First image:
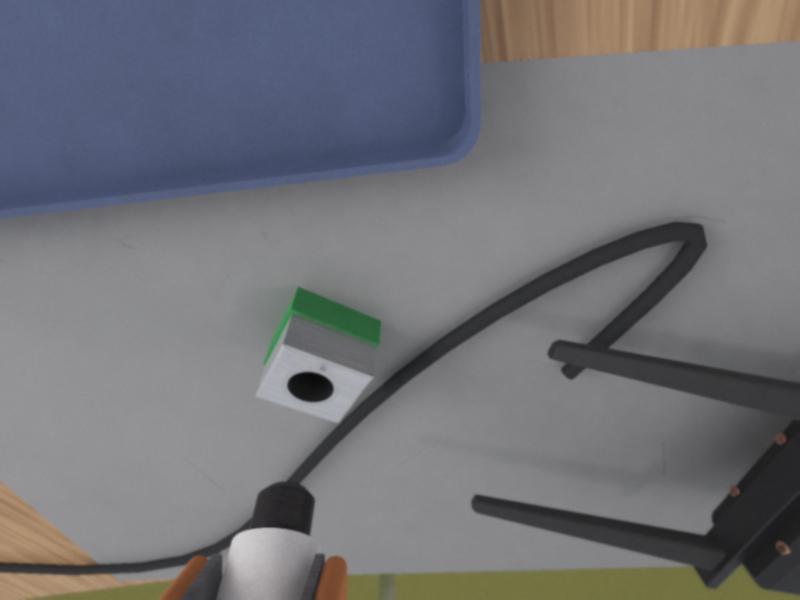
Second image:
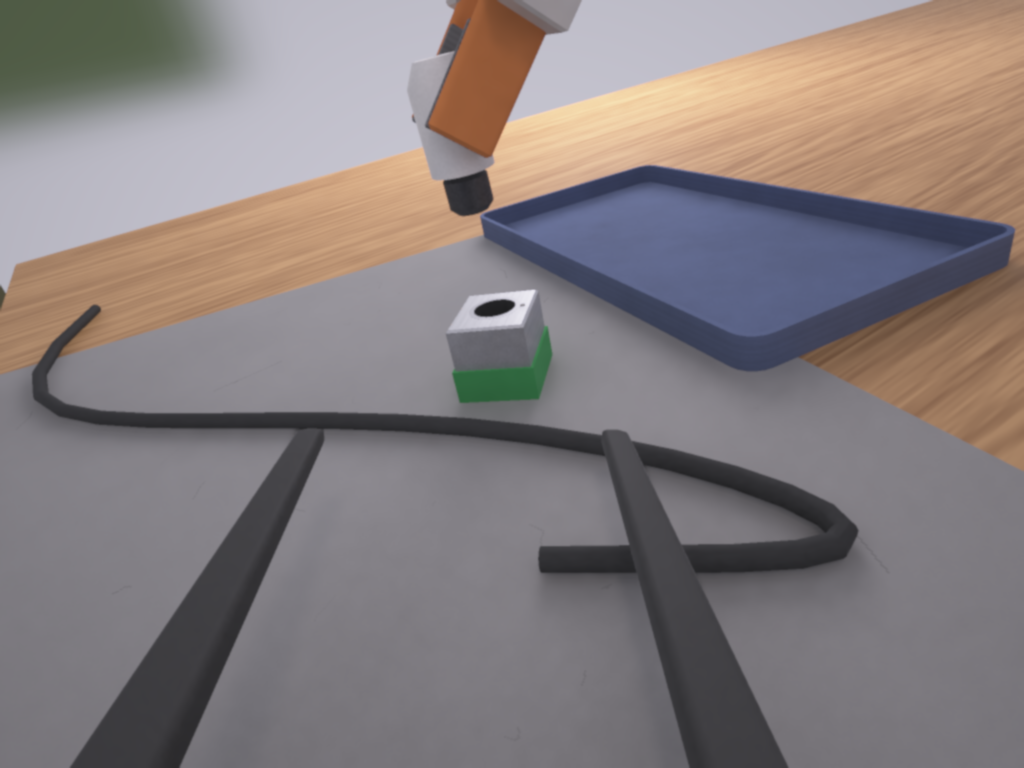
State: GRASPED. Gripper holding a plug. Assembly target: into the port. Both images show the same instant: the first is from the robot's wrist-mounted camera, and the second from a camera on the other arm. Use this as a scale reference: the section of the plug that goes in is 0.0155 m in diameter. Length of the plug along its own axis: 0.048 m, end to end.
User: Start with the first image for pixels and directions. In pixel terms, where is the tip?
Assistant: [288, 491]
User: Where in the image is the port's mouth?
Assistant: [310, 387]
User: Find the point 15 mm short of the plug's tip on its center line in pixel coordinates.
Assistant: [276, 550]
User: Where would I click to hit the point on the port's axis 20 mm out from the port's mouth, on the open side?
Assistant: [299, 438]
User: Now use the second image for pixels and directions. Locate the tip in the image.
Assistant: [473, 210]
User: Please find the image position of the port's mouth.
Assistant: [494, 308]
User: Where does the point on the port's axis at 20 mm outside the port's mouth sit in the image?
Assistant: [483, 256]
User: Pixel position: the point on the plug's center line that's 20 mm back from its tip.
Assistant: [458, 151]
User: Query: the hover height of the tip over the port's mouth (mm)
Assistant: 36.7
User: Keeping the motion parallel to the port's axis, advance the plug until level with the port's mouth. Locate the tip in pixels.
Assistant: [494, 308]
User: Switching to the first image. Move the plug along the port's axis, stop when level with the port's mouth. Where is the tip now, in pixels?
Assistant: [310, 387]
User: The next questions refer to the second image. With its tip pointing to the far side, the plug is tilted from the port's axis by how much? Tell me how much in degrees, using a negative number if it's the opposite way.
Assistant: +1
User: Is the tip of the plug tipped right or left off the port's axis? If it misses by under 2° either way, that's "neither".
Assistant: Right
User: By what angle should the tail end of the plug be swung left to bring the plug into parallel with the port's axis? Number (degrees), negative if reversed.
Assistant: -2
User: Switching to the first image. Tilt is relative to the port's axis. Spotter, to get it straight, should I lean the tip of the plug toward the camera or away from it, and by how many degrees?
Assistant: Away from the camera, 2°
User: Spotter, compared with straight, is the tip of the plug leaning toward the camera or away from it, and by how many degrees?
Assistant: Toward the camera, 2°
